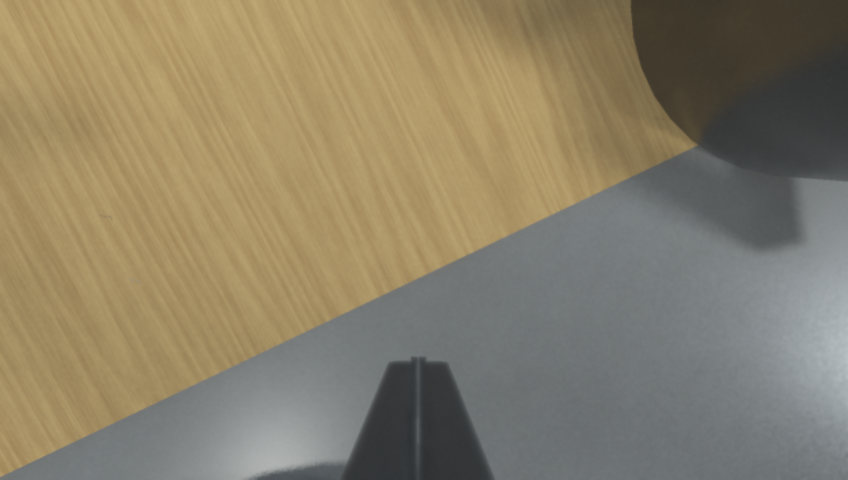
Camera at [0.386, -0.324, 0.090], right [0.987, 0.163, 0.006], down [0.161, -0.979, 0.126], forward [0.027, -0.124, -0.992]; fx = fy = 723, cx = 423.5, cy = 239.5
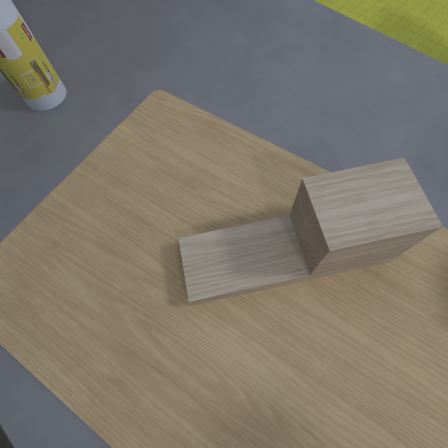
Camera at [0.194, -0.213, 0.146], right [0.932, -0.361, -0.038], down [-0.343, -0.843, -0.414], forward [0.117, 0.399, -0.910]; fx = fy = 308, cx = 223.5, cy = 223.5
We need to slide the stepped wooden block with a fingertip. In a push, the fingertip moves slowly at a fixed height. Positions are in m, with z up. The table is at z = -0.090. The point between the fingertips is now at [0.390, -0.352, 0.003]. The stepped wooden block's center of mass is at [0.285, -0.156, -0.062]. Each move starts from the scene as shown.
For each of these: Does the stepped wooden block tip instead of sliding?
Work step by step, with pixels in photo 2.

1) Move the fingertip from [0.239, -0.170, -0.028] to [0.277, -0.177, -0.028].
Center of mass: [323, 233]
Path: [279, 257] to [343, 246]
The push is 0.062 m up, and the edge of the base is 0.052 m past the center of mass.
Tipping takes table friction over about 0.8, and most tables have less.
Answer: No.

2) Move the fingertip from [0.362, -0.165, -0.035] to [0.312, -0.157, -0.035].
Center of mass: [323, 233]
Path: [445, 188] to [371, 203]
The push is 0.055 m up, and the edge of the base is 0.105 m past the center of mass.
Tipping takes table friction over about 1.9, and most tables have less.
Answer: No.

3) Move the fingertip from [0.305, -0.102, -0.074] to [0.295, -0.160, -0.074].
Center of mass: [323, 233]
Path: [309, 175] to [333, 238]
The push is 0.016 m up, and the edge of the base is 0.026 m past the center of mass.
Tipping takes table friction over about 1.6, and most tables have less.
Answer: No.
